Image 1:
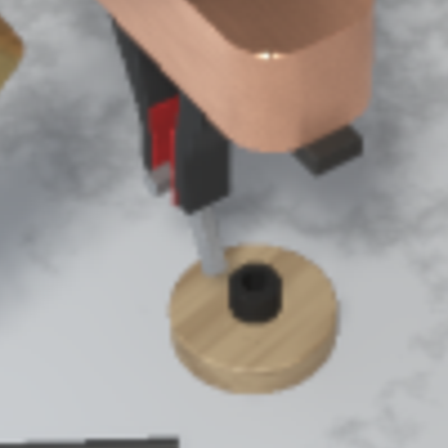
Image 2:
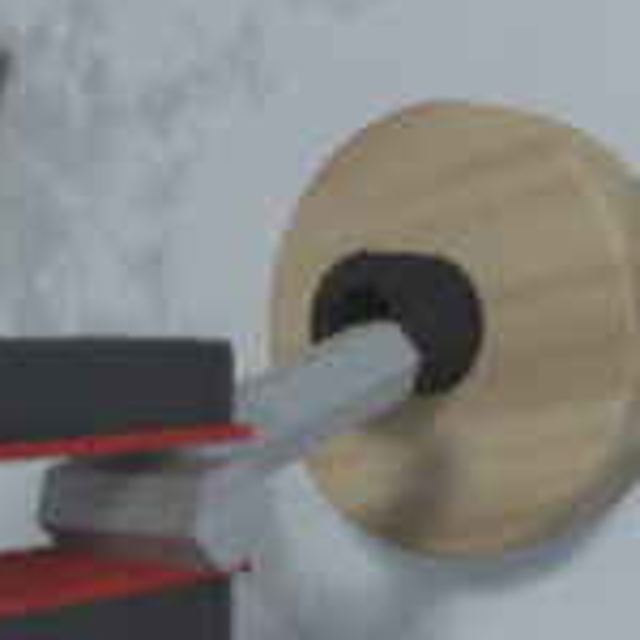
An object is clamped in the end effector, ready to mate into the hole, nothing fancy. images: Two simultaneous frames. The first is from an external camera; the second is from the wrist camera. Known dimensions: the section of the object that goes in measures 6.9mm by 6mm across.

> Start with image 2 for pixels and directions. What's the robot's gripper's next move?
Tilt the object's back end 17° up in the image, pivoting on its tip. Turn it 10° counterclockwise, as seen from its back end. Shift the object 0.0027 m up in the image and 0.0100 m away from the camera. Then push it straight in.

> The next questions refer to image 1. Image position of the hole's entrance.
(255, 281)

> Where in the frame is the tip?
(215, 269)

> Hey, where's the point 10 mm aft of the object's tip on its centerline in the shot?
(206, 236)

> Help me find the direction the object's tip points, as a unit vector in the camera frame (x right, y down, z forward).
[0.20, 0.79, 0.57]

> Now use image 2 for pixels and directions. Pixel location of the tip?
(388, 357)

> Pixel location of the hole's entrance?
(362, 325)

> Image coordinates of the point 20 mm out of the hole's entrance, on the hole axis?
(198, 327)

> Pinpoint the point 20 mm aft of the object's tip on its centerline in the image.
(222, 445)

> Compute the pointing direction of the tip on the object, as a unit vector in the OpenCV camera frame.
[0.62, -0.28, 0.73]

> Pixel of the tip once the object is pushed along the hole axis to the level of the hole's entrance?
(454, 355)

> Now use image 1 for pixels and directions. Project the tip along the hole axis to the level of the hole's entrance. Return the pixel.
(216, 292)

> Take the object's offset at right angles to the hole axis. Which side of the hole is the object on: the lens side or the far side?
the lens side
